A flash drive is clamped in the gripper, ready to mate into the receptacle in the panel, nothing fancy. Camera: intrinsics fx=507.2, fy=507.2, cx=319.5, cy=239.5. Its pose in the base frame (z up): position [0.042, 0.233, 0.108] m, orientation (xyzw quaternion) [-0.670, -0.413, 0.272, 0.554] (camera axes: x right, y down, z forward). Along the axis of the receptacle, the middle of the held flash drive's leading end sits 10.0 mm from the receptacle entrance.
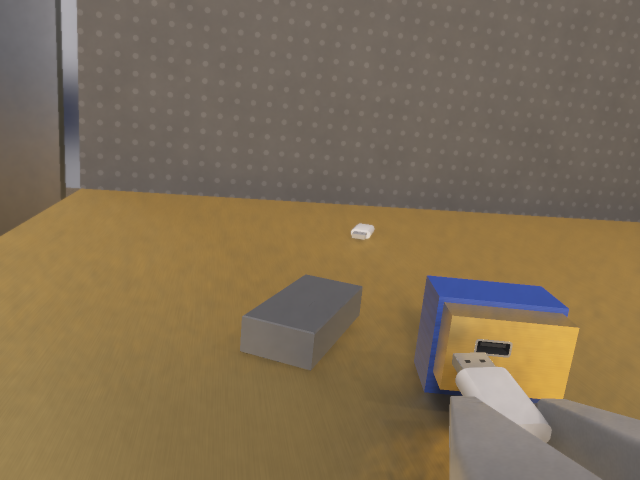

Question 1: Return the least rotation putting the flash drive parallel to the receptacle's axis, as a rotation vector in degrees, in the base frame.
[-2, -4, -7]
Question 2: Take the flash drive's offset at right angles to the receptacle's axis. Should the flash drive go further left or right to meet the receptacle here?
right
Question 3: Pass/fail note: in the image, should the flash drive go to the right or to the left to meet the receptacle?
To the right
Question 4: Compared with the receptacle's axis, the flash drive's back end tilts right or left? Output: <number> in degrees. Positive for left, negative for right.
-6.7
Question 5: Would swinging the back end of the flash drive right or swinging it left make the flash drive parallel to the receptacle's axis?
left
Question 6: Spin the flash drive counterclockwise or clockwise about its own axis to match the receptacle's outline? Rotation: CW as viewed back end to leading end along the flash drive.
clockwise
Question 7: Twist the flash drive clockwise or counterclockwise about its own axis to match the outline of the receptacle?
clockwise
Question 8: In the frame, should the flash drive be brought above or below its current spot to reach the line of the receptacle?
Below
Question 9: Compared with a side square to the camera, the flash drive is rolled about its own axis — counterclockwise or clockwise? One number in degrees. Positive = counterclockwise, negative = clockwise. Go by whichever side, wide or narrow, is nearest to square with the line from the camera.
-35.8
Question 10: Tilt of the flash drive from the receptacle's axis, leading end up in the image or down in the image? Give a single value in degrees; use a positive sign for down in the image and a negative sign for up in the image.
-5.1
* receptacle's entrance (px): (493, 348)
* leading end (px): (468, 357)
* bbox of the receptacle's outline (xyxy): [475, 340, 510, 355]
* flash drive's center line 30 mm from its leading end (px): (505, 411)
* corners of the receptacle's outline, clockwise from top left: (478, 340), (510, 343), (508, 355), (475, 352)
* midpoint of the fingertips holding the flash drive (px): (505, 413)
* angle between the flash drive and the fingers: 19.8°
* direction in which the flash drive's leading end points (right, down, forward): [-0.09, -0.32, 0.94]
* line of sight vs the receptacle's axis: 30.5°
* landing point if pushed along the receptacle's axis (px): (461, 345)
